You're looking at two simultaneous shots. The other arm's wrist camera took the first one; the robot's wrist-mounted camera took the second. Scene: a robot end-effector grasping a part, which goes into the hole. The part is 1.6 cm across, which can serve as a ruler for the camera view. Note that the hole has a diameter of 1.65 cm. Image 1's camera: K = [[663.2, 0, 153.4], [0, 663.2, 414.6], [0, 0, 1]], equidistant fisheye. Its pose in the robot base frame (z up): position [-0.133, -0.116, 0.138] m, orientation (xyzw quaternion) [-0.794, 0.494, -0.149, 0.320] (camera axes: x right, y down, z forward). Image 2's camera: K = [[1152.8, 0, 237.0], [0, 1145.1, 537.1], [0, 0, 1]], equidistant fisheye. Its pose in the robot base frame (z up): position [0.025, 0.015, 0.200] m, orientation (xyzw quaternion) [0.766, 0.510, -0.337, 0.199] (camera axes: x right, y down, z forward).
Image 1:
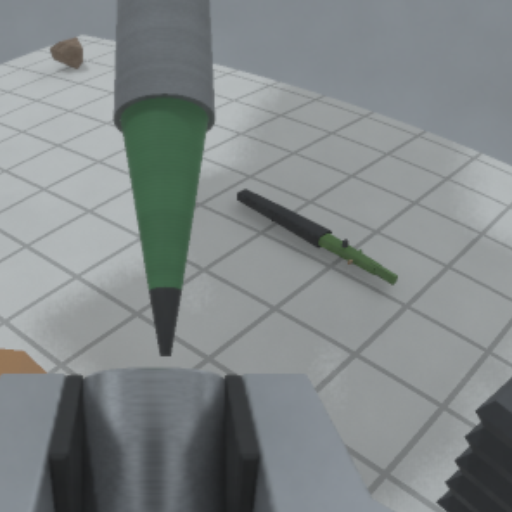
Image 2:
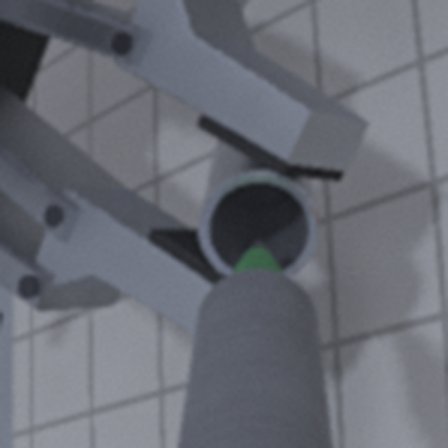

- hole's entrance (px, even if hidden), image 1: (153, 377)
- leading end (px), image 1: (165, 355)
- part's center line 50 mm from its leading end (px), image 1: (163, 59)
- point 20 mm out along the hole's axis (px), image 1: (153, 242)
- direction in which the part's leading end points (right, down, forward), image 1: [0.00, 1.00, -0.09]
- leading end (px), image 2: (258, 245)
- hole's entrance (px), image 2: (259, 229)
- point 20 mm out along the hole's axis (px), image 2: (258, 265)
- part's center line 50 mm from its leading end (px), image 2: (256, 360)
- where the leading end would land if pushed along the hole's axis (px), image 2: (258, 240)
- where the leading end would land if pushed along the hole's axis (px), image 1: (165, 378)
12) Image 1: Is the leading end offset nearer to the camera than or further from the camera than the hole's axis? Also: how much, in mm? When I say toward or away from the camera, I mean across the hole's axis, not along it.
further, 0.7 mm
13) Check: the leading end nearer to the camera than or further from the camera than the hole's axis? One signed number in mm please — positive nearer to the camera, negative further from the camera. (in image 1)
-0.7
